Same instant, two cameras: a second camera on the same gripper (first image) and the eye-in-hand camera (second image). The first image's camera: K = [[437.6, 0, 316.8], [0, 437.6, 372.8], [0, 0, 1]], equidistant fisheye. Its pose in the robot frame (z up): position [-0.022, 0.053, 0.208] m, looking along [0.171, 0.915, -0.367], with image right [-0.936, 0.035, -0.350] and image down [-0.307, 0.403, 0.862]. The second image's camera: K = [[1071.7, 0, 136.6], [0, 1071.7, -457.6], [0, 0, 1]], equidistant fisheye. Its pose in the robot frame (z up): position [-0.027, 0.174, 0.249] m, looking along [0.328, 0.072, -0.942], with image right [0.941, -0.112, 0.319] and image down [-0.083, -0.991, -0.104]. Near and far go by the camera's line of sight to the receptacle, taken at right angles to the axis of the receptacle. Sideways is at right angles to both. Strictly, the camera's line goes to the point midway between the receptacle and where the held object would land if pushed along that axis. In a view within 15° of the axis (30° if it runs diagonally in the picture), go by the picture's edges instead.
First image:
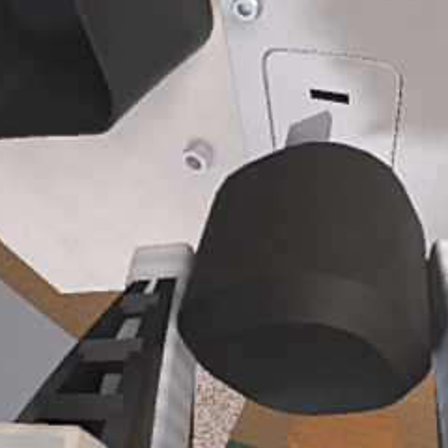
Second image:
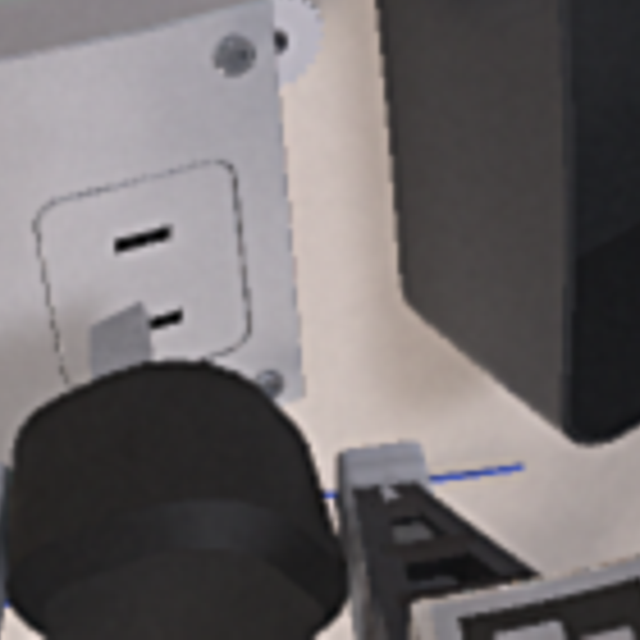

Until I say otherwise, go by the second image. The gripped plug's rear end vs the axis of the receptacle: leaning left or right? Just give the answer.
left

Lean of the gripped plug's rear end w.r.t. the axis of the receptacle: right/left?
left

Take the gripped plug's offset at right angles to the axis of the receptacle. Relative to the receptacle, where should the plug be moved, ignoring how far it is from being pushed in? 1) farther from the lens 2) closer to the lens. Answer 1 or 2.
2

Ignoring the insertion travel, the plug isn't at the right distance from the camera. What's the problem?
It's too far from the camera.

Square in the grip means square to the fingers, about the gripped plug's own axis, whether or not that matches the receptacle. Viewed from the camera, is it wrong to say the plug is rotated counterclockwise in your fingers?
No

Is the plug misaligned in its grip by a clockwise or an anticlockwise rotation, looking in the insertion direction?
Anticlockwise

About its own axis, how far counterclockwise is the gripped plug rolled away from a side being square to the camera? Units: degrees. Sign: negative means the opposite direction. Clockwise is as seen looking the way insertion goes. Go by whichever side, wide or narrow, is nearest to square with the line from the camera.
27

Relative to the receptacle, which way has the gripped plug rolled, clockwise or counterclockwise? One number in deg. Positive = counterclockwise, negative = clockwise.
26

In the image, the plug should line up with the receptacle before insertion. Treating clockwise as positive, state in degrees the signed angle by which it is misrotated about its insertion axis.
-26°
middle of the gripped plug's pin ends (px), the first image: (330, 150)
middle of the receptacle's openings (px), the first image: (330, 126)
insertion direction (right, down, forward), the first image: [0.35, -0.86, 0.37]
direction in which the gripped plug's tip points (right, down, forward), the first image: [0.09, -0.90, 0.42]
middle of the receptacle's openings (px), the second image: (149, 282)
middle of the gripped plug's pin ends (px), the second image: (150, 351)
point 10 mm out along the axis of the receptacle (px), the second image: (180, 327)
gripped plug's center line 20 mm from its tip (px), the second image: (166, 477)
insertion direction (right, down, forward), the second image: [-0.32, 0.10, 0.94]
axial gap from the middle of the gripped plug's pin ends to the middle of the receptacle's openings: 9.9 mm
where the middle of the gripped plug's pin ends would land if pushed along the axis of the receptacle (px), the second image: (121, 306)
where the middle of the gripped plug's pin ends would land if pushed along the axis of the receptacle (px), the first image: (350, 118)

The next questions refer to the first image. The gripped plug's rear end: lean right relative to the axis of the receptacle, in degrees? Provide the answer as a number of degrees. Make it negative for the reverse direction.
13

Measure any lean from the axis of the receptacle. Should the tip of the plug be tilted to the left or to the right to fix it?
The tip should be tilted to the right.
